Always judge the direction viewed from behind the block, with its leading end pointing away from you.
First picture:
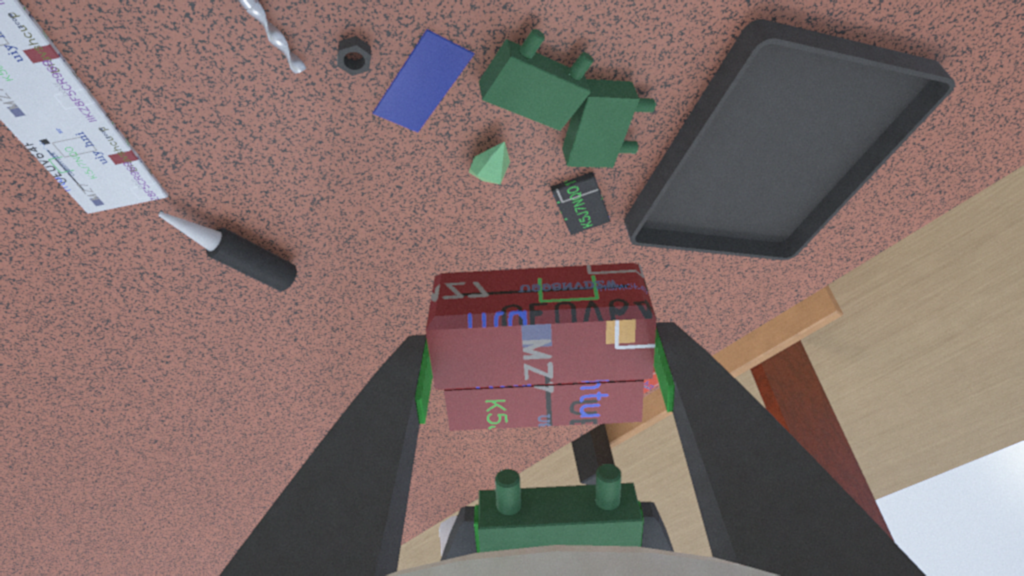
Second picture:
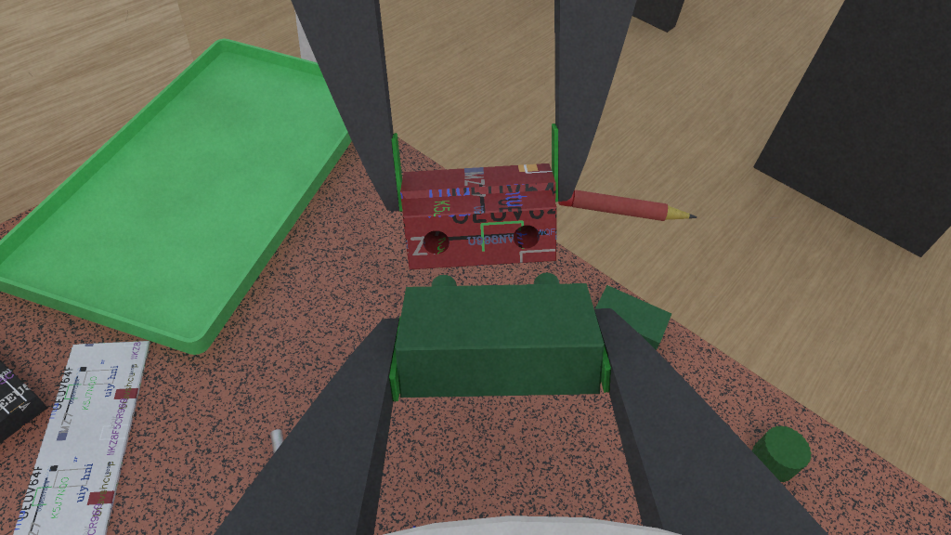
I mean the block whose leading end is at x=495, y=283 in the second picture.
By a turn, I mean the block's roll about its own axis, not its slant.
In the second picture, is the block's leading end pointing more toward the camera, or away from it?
Away
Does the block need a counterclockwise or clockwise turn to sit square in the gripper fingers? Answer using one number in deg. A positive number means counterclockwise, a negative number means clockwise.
+2
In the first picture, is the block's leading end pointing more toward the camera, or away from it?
Toward
